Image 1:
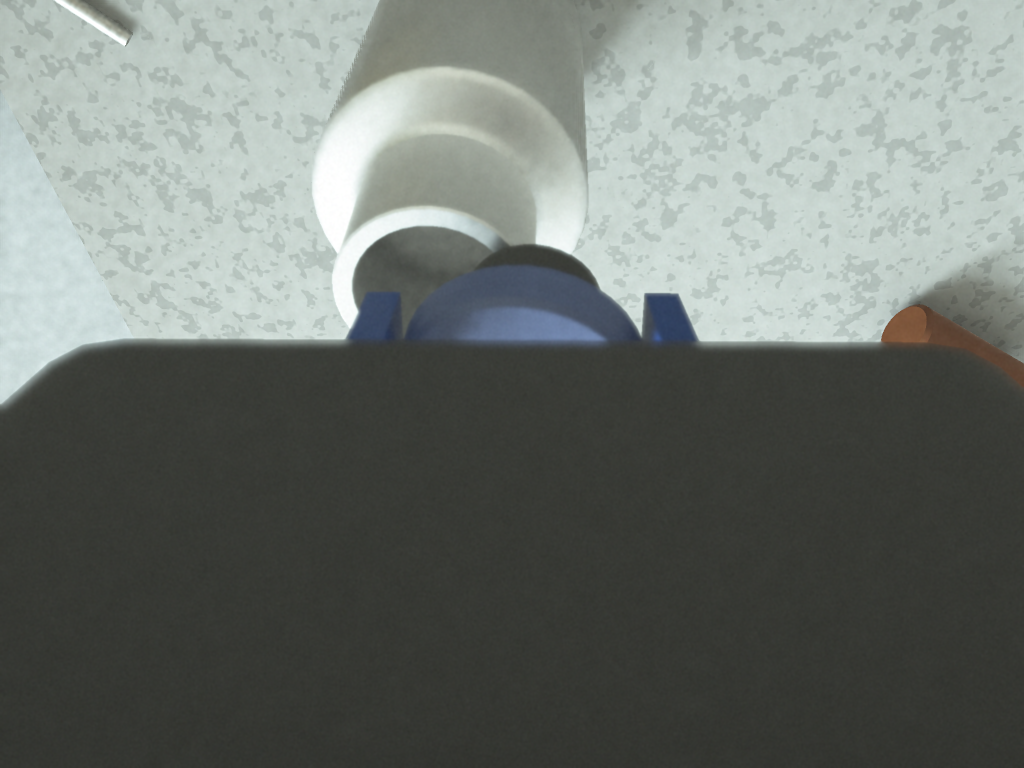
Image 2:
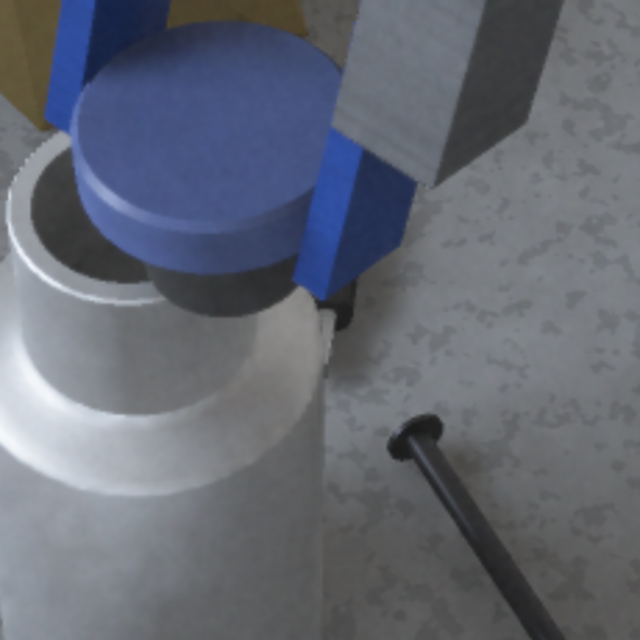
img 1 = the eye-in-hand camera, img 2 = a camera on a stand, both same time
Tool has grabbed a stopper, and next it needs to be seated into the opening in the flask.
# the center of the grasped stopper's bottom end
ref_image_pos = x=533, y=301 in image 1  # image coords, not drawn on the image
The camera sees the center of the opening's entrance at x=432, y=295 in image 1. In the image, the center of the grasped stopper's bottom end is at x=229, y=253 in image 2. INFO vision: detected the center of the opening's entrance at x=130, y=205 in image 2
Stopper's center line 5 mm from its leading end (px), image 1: x=530, y=321
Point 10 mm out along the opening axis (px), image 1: x=425, y=333
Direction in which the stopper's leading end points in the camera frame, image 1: [0.11, -0.66, 0.74]
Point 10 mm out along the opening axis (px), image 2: x=126, y=153
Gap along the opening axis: 1.9 mm
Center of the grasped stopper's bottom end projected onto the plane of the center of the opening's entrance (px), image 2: x=229, y=263
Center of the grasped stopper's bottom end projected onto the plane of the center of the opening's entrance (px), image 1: x=533, y=294
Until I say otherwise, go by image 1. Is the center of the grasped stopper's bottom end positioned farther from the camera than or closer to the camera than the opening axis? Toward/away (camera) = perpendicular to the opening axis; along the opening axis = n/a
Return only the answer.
Closer
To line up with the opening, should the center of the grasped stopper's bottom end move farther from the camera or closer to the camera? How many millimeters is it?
2.5 mm farther
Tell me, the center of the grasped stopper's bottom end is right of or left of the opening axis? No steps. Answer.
Right
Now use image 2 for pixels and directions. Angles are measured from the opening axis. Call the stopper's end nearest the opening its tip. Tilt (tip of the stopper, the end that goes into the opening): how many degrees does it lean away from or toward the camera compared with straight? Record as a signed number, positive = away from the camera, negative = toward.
-2°
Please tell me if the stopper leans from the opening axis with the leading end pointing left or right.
Right
